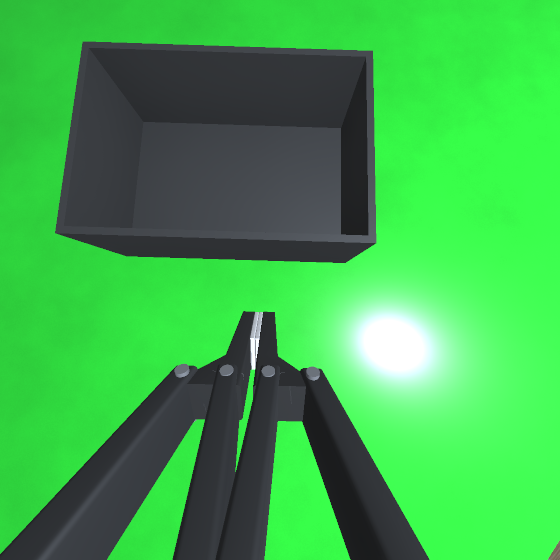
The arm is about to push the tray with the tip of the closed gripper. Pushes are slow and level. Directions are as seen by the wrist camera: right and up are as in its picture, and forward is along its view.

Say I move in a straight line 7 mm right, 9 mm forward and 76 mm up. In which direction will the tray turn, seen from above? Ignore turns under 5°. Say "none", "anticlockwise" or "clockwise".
anticlockwise

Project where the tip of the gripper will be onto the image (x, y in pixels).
(273, 187)

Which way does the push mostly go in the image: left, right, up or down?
up

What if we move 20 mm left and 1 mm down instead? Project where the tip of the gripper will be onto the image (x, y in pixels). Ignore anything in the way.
(221, 327)

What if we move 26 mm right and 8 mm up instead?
(309, 311)

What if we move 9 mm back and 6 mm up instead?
(257, 316)
